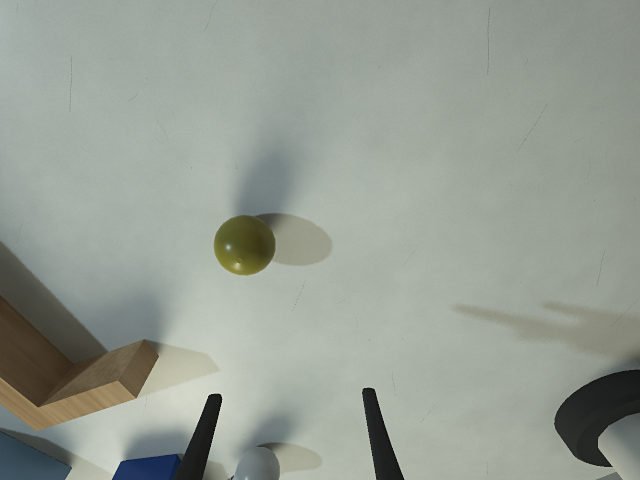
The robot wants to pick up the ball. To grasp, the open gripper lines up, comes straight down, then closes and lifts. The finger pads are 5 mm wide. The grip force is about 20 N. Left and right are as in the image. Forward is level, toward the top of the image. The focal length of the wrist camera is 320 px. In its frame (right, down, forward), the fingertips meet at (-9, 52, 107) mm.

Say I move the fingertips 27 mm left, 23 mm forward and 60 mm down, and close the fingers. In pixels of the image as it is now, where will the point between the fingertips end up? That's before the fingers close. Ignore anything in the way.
(238, 249)

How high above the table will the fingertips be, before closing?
27 mm

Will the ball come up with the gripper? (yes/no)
no

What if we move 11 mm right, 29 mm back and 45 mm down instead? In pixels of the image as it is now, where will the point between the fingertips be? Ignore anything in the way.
(321, 354)
